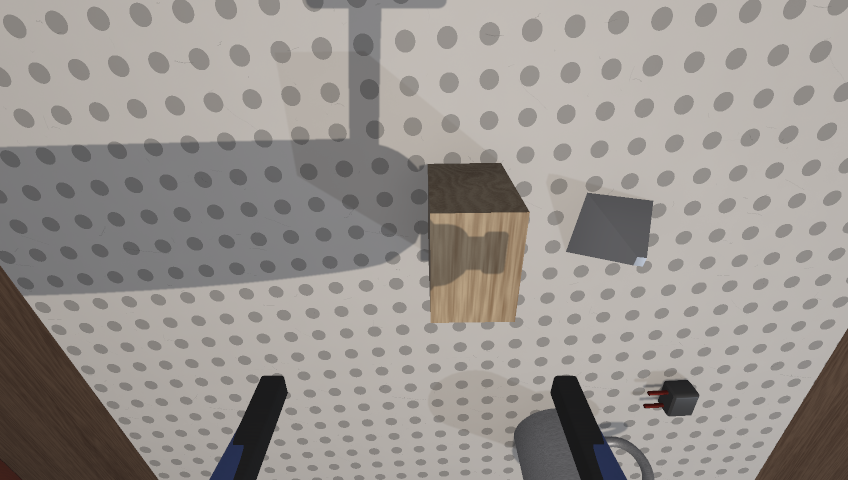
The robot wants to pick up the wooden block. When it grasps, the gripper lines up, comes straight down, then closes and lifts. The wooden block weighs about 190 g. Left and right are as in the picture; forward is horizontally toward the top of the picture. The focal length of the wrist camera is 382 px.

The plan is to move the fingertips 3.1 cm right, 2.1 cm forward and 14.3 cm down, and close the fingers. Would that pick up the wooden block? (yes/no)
no

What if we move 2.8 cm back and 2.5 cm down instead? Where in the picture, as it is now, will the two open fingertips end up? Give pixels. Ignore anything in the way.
(317, 380) and (522, 380)

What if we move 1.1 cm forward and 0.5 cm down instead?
(285, 348) and (552, 348)

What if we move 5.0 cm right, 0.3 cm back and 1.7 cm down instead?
(440, 349) and (673, 349)

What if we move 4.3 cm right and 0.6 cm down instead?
(419, 367) and (672, 367)

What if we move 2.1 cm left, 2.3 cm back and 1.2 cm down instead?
(250, 401) and (476, 401)

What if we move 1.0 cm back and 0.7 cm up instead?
(284, 424) and (553, 424)
